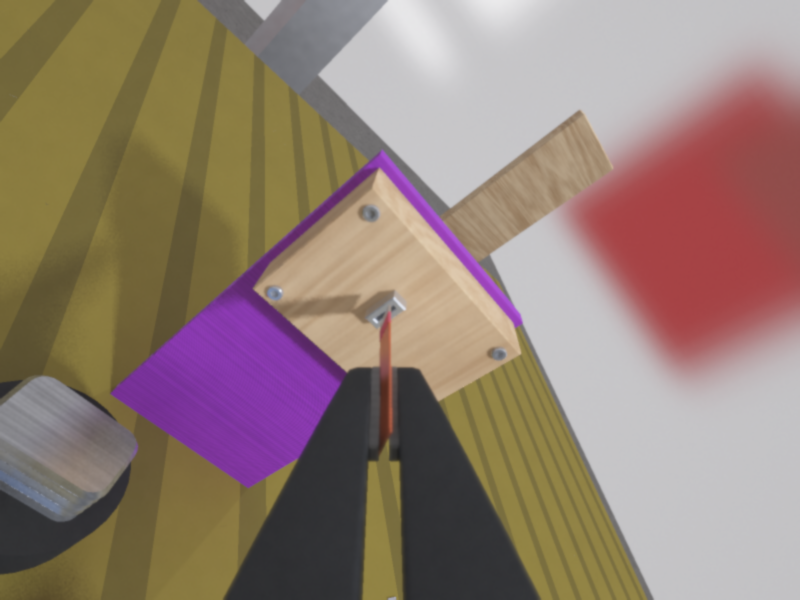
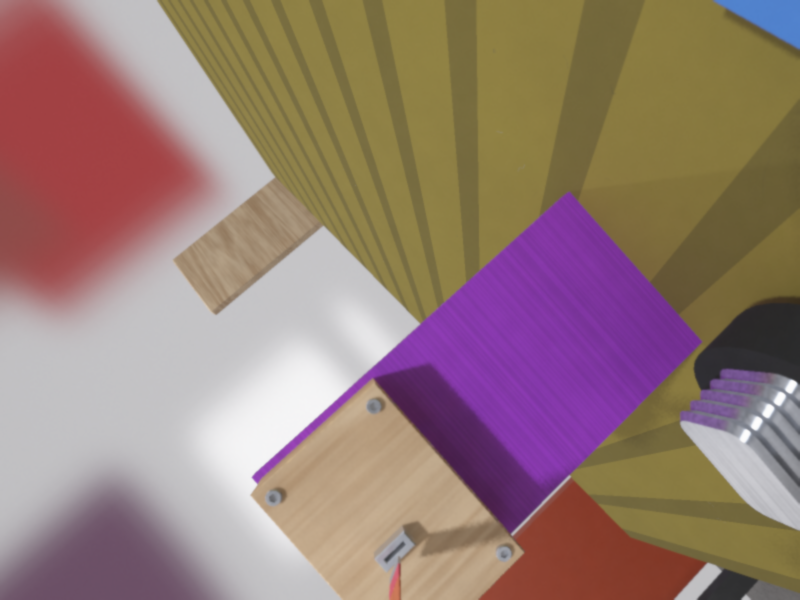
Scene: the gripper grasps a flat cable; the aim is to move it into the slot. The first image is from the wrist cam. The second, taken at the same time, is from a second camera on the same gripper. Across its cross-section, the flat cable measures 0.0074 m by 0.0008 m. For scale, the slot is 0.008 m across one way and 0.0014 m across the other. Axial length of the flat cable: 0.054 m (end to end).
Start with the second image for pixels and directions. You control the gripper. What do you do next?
Swing the flat cable's rear end 5 degrees right and 3 degrees to the near side, pivoting on its tip. Twist it 28 degrees clockwise, as seen from its rear end. Move the flat cable 1.0 mm right and 2.4 mm to the near side. Then push it straight in.

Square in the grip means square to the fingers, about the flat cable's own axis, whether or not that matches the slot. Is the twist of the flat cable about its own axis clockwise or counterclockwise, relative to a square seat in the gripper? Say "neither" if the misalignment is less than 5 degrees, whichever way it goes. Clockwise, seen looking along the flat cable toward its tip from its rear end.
Clockwise
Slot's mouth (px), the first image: (385, 314)
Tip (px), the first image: (385, 315)
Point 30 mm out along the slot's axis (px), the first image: (375, 376)
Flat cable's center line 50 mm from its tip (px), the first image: (384, 431)
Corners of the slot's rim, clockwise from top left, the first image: (374, 319), (393, 306), (396, 309), (377, 322)
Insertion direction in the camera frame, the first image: [0.07, -0.52, 0.85]
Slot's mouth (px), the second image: (395, 552)
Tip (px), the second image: (395, 567)
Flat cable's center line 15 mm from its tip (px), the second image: (395, 597)
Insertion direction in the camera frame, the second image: [-0.09, 0.08, 0.99]
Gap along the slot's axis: 4.4 mm
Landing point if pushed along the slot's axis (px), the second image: (393, 561)
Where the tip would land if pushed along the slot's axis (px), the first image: (386, 307)

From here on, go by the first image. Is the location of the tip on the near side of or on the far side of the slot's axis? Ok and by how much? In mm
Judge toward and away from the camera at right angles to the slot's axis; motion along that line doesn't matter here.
Near side, 2.6 mm

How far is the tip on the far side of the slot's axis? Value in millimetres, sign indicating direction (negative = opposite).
-2.6
